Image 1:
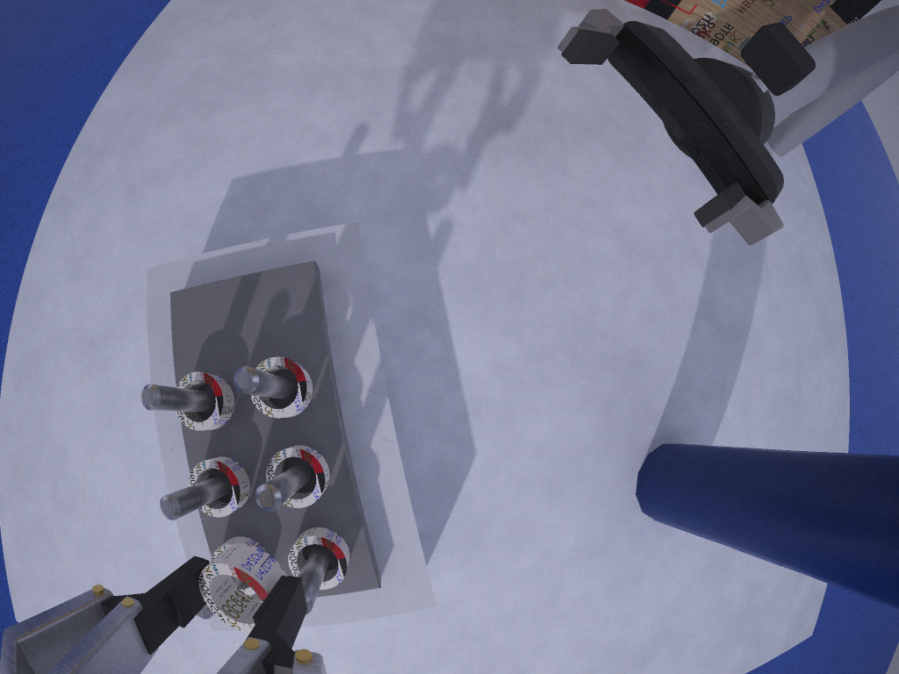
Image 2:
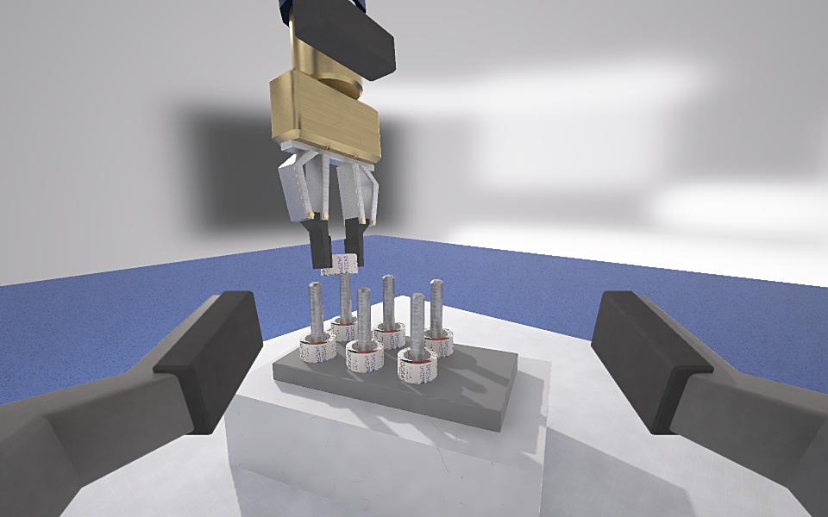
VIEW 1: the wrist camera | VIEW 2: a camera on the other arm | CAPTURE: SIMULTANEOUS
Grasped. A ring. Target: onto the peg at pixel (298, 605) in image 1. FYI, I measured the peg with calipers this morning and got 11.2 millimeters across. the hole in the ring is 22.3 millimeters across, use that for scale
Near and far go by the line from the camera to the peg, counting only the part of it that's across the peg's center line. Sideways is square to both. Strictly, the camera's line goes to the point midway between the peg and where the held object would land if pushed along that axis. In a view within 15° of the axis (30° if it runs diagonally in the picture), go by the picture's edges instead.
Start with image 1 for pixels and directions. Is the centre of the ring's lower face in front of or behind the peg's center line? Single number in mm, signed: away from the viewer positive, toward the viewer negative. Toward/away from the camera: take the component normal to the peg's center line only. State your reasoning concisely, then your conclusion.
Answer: Image 1: leading end at (254, 577), peg at (298, 605)
Image 2: leading end at (339, 274), peg at (314, 282)
Let g be the gap along the axis, d the offset away from image 1's camera, and s the offset to the right in image 1
s ≈ -20.7 mm
In image 1 it looks -2.3 mm out along the axis: 0.51 g + 0.85 d + 0.1 s = -2.3
In image 2 it looks 5.9 mm out along the axis: 0.97 g + 0.24 d - 0.04 s = 5.9
Solving: g = 6.2 mm, d = -4.0 mm
Answer: -4.0
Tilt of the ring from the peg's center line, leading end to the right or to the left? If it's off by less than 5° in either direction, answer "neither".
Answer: neither
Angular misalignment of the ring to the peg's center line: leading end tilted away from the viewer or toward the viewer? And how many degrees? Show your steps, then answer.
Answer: If it were straight, the ring would be seen about 31° from end-on
It's seen about 44° from end-on
Its tail end leans 44 - 31 = 13° away from the viewer, so its leading end points toward the viewer
Answer: 13° toward
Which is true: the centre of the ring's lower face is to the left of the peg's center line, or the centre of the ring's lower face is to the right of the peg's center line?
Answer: left
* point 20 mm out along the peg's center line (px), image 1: (288, 629)
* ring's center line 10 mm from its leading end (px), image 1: (243, 590)
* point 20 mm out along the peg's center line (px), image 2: (313, 259)
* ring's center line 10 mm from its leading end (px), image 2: (338, 262)
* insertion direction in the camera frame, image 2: [0.00, 0.98, 0.19]
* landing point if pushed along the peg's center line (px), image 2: (339, 281)
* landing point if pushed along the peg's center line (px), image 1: (258, 572)
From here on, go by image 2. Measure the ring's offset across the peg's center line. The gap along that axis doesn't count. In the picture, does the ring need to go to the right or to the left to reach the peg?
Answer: It needs to go to the left.
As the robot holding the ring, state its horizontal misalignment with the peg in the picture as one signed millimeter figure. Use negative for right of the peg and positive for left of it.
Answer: -21.1 mm
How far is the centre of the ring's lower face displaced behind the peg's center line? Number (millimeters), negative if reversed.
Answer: +0.4
